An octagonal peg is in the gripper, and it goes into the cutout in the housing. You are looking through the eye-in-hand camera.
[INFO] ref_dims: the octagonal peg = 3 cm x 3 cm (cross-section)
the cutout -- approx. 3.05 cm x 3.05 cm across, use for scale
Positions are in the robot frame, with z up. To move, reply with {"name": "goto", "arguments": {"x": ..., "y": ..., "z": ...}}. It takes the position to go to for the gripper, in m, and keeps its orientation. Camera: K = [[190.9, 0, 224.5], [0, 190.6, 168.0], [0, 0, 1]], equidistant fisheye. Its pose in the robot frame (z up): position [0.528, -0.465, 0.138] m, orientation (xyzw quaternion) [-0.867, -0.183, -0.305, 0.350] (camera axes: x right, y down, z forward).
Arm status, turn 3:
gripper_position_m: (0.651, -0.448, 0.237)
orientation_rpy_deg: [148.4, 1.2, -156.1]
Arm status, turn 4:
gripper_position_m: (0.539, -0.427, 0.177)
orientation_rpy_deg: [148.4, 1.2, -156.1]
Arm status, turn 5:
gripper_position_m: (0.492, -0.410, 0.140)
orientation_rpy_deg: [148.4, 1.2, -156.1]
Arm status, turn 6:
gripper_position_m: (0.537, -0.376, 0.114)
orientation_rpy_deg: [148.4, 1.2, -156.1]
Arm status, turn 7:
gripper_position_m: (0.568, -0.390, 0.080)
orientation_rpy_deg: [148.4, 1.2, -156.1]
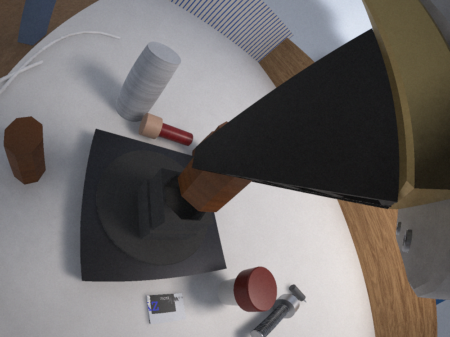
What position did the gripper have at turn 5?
(0.492, -0.410, 0.140)
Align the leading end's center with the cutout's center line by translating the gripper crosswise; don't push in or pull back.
{"name": "goto", "arguments": {"x": 0.566, "y": -0.389, "z": 0.080}}
